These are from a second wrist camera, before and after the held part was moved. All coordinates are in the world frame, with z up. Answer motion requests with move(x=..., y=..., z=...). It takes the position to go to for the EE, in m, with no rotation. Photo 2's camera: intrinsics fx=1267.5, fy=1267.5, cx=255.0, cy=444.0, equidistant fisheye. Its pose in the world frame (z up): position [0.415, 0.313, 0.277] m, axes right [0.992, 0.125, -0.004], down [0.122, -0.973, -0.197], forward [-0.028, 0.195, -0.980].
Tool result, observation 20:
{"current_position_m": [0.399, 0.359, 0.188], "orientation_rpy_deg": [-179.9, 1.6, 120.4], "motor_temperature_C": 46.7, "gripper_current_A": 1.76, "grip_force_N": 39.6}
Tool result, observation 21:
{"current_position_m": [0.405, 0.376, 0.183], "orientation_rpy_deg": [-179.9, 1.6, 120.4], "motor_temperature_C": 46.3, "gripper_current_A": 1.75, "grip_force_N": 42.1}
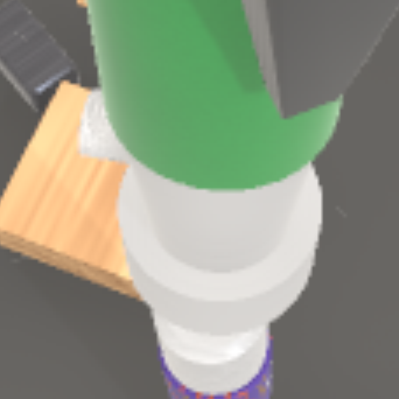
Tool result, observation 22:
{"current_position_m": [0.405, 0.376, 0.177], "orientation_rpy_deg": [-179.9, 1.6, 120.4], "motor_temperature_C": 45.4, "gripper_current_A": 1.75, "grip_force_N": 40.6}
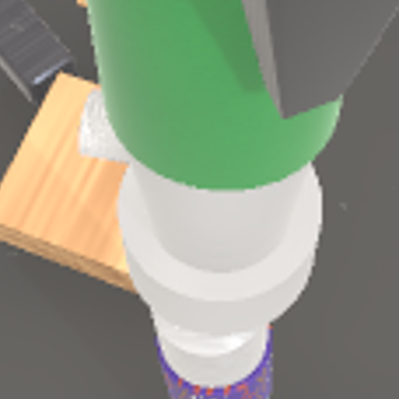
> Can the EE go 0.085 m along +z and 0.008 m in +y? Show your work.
Now at [0.405, 0.376, 0.177]
Move by [0.000, 0.008, 0.085]
x: 0.405 + 0.000 = 0.405
y: 0.376 + 0.008 = 0.384
z: 0.177 + 0.085 = 0.262
Answer: move(x=0.405, y=0.384, z=0.262)
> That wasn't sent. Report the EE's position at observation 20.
[0.399, 0.359, 0.188]
